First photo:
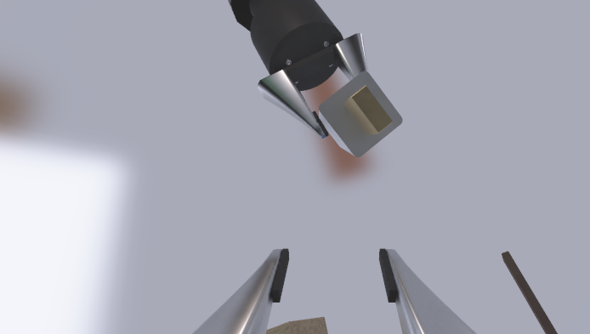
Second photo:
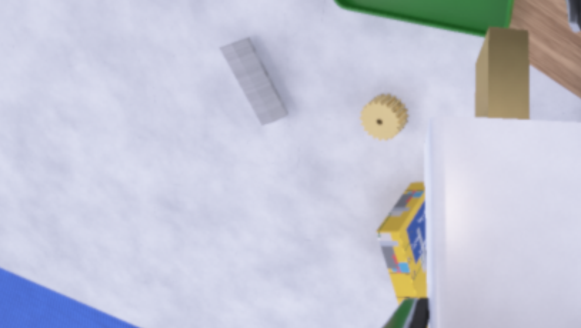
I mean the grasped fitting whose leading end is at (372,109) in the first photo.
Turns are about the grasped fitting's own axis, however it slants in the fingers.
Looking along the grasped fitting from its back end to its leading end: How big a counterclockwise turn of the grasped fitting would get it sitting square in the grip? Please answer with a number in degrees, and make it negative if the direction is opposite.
11
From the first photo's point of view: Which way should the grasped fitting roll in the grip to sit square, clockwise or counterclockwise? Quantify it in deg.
11 deg clockwise
